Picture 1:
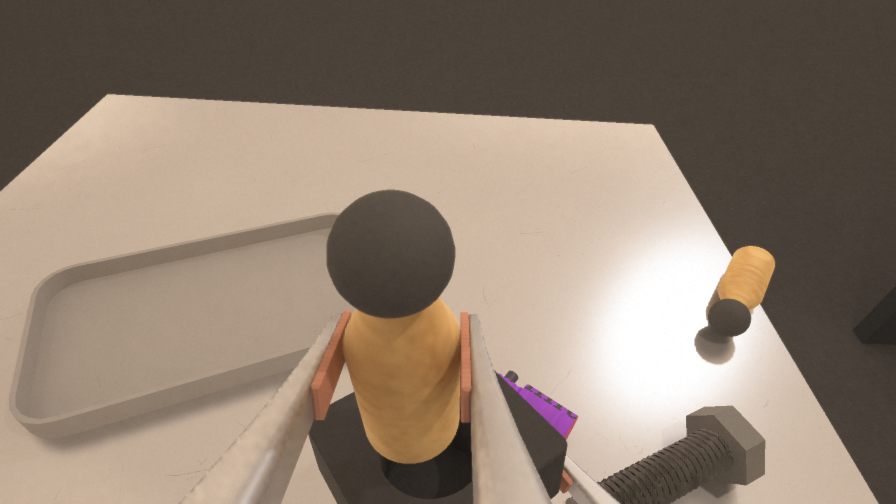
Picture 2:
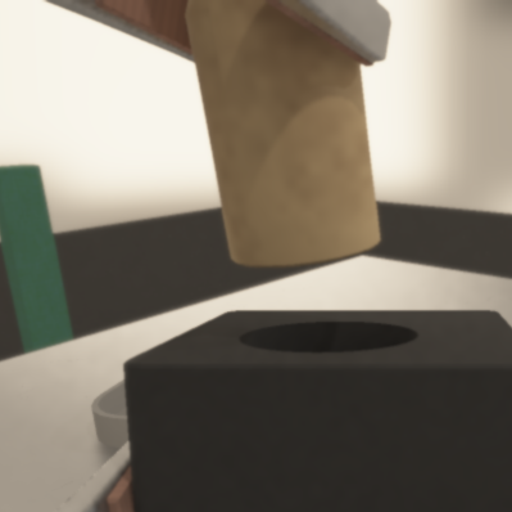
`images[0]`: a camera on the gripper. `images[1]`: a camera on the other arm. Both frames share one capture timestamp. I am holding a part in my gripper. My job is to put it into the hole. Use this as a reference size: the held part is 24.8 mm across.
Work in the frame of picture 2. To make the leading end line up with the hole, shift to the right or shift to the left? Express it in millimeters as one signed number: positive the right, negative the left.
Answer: +4

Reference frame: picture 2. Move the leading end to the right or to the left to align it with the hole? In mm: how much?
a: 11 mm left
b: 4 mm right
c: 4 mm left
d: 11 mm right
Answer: b

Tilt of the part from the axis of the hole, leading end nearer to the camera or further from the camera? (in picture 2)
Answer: Further

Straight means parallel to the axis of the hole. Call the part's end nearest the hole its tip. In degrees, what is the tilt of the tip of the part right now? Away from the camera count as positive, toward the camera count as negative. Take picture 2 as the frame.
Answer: +9°

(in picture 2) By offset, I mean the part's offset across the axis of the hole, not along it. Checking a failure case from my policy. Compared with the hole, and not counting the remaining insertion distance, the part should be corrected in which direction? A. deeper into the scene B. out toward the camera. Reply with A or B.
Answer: B

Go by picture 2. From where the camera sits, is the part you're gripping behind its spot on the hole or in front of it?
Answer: Behind

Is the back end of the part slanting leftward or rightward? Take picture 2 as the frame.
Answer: It slants leftward.

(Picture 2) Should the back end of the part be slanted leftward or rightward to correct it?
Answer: It should be slanted rightward.
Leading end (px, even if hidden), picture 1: (411, 416)
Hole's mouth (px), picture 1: (431, 447)
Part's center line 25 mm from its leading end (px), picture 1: (405, 365)
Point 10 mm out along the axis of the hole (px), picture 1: (429, 424)
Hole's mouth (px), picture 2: (330, 334)
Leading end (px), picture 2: (307, 249)
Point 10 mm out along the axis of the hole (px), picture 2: (329, 275)
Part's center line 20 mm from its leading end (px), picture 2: (288, 124)
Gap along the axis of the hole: 14 mm
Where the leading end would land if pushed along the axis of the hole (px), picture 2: (309, 332)
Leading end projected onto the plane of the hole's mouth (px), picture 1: (415, 448)

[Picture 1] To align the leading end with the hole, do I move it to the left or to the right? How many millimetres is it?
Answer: 5 mm right

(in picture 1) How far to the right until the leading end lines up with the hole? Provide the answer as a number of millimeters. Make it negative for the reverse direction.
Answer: +5
